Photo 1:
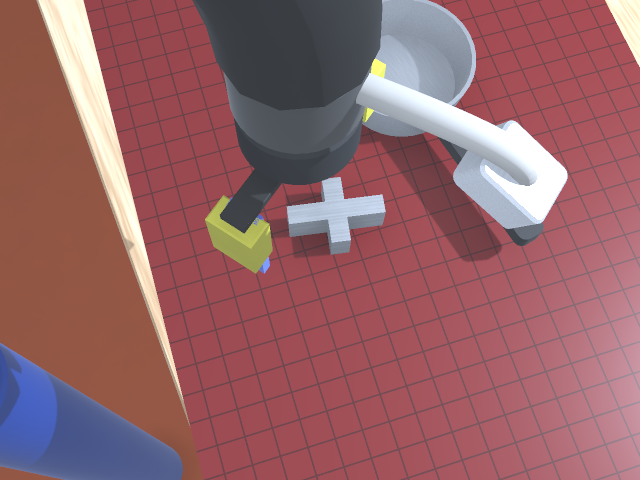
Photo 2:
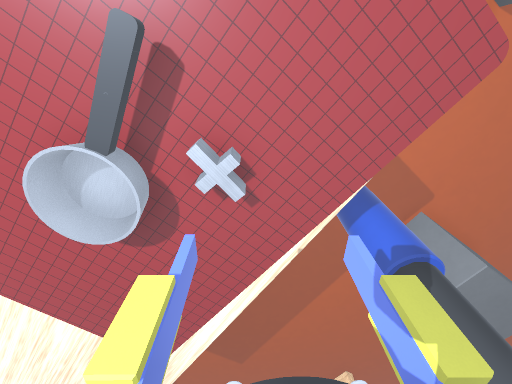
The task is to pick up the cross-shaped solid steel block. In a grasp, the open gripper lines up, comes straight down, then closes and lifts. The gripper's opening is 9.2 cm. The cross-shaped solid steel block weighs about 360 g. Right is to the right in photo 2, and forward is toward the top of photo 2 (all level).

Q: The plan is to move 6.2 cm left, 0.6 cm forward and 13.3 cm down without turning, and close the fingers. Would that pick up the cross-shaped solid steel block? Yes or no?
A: Yes
